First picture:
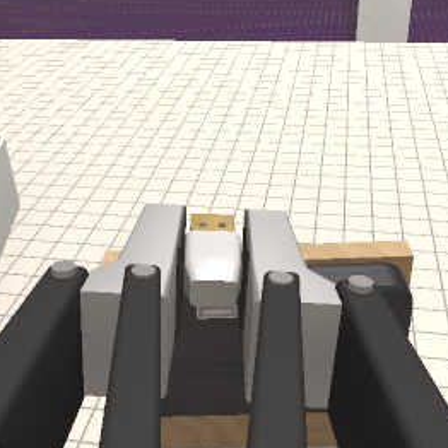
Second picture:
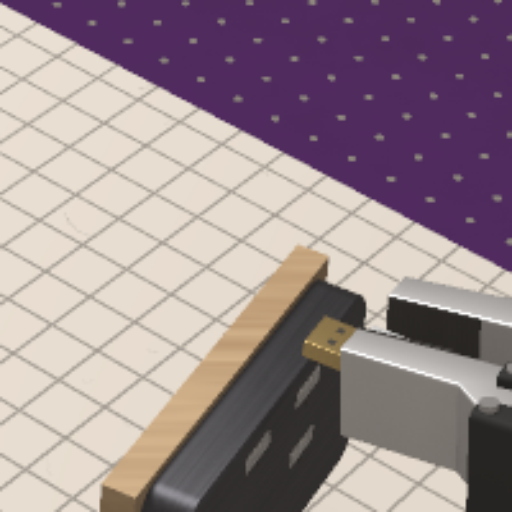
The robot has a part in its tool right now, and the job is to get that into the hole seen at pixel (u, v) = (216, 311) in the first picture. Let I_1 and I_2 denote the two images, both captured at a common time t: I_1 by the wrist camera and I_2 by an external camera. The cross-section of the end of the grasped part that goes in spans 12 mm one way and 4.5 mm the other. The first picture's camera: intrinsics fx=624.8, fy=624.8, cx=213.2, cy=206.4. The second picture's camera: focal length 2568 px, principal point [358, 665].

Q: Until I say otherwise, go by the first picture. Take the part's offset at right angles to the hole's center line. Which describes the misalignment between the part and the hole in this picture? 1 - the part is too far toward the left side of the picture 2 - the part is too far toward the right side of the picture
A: 1
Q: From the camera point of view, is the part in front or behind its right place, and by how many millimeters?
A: In front, 42.4 mm
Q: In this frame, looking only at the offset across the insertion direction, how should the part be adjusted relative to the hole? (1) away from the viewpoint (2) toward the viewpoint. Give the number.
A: 1
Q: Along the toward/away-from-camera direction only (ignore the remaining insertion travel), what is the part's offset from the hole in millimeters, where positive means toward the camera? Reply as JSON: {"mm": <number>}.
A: {"mm": 42.4}
